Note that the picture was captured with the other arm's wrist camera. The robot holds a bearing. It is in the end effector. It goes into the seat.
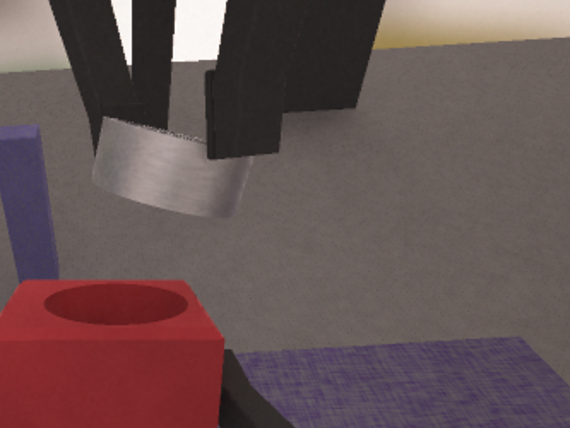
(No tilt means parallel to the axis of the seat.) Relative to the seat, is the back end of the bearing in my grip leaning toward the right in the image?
Yes
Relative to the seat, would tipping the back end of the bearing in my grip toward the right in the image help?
No
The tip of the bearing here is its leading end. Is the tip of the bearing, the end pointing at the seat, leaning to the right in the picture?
No
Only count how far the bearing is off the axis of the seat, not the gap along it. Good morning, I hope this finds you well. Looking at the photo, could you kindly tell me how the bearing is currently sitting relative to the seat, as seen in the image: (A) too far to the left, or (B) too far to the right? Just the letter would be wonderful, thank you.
B
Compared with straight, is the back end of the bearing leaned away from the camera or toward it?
Toward the camera
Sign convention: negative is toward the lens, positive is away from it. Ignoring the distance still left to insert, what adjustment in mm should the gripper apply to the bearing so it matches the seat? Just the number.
-5
